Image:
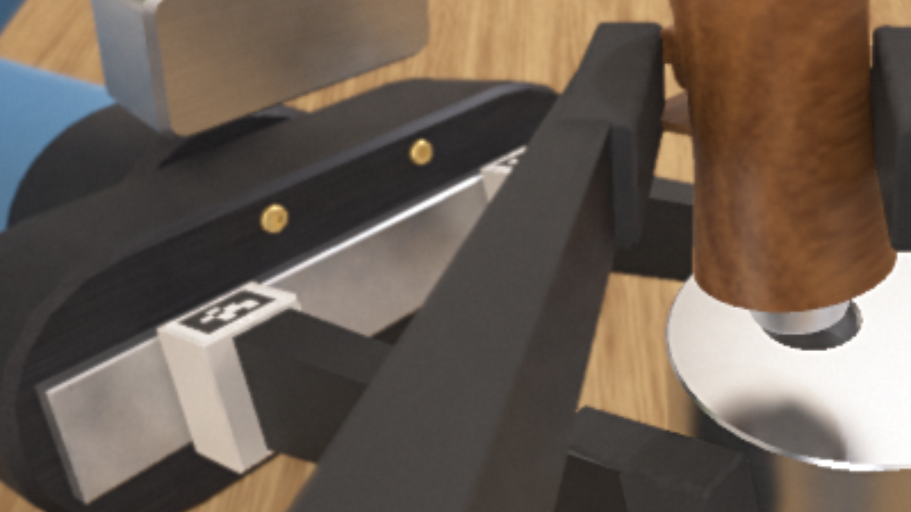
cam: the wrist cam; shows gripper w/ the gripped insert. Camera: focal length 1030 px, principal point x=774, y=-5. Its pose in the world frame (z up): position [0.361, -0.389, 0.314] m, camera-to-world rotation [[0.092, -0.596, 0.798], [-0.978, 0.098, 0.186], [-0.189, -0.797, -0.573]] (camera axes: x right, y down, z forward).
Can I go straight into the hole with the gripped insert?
Not yet. Swing the gripped insert's rear end 6° right and 6° to the near side, pivoting on its tip. Move the gripped insert 1.5 mm right and 11.2 mm to the far side. Then slide it straight in.

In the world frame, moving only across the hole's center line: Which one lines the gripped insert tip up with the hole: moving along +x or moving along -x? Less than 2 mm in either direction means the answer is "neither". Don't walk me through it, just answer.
+x

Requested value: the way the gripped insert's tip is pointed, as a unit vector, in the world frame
[-0.38, 0.05, -0.92]

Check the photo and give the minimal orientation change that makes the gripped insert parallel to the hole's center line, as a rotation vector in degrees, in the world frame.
[6, -5, -3]

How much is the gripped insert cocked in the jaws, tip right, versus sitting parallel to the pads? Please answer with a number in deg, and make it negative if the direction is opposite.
6

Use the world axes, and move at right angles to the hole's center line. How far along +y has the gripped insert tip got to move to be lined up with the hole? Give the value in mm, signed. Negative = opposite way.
-0.4
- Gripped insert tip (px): x=799, y=308
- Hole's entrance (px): x=810, y=316
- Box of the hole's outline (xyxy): [762, 287, 857, 347]
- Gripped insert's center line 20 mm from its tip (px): x=785, y=160
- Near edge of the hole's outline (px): x=809, y=347
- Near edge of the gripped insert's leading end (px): x=797, y=334
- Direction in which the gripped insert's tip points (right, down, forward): [0.09, 0.97, 0.23]
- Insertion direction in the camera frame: [-0.02, 0.94, 0.33]
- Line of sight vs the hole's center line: 53°
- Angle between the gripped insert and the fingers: 96°
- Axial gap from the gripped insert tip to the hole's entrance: 9.5 mm
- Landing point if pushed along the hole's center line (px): x=797, y=370
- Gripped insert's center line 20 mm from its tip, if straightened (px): x=803, y=167
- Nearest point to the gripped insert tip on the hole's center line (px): x=812, y=258
